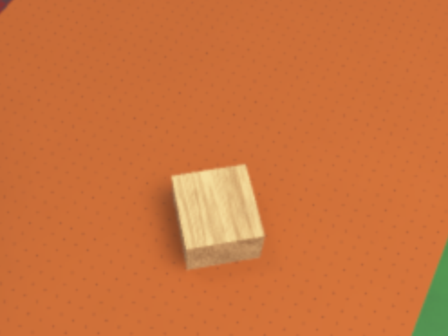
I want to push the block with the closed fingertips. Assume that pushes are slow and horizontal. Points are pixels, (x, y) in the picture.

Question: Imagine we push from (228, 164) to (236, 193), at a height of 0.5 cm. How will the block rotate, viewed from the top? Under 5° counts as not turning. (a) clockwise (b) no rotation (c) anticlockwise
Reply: a
